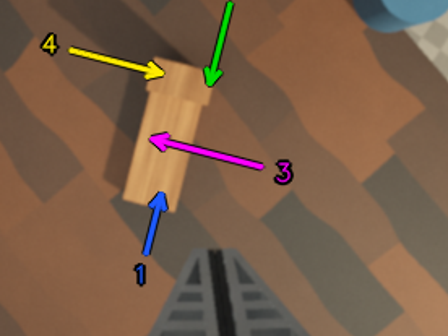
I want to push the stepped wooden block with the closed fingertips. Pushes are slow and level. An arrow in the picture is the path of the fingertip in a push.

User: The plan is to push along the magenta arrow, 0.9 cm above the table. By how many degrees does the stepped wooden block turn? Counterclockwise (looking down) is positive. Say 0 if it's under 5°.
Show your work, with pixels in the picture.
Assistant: The push goes from [261, 166] to [152, 139].
In the picture, it goes mostly left.
The center of mass is at [171, 116].
The push's line passes below the center of mass.
Pushing left, below the center of mass, turns it clockwise.
Answer: -42
